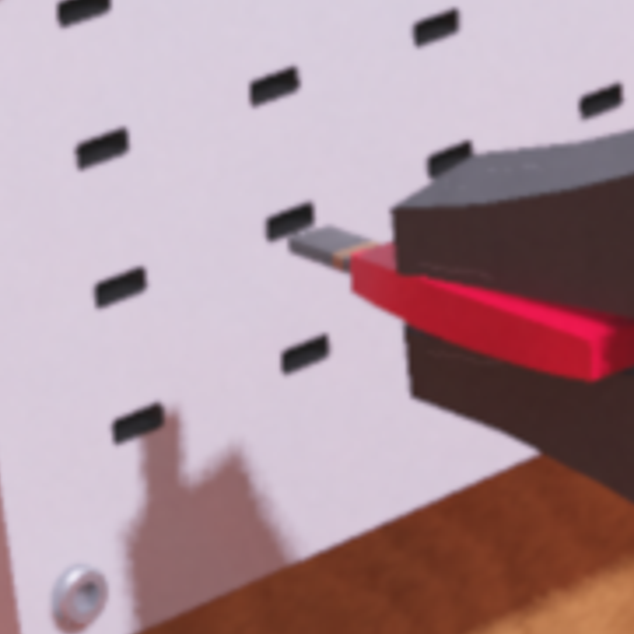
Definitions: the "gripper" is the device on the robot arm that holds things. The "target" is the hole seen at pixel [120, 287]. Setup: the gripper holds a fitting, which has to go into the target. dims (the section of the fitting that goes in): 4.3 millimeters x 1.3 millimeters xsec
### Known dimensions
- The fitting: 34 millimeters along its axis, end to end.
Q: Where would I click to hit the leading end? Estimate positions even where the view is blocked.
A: (308, 238)

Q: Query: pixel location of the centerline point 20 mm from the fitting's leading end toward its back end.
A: (488, 303)

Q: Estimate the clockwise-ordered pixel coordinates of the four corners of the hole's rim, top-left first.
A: (94, 285), (143, 266), (146, 289), (97, 308)

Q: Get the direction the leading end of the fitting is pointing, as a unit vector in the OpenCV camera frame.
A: [-0.72, -0.24, 0.65]

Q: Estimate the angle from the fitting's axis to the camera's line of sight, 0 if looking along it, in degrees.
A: 44

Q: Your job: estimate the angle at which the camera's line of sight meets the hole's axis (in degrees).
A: 41

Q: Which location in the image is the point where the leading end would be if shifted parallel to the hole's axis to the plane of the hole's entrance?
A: (150, 191)

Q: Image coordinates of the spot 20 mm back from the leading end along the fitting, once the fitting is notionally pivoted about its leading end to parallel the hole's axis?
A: (487, 292)

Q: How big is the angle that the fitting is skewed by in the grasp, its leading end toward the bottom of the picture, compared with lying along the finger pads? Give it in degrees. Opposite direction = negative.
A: -2

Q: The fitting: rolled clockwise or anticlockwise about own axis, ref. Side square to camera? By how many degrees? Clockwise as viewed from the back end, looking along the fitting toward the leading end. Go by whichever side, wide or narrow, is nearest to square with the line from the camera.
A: 29° anticlockwise

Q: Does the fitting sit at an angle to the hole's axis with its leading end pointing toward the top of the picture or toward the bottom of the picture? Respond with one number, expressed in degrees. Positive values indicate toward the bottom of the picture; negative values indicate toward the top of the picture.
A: -2

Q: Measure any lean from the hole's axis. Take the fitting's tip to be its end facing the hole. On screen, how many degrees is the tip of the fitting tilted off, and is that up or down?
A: 2°, up
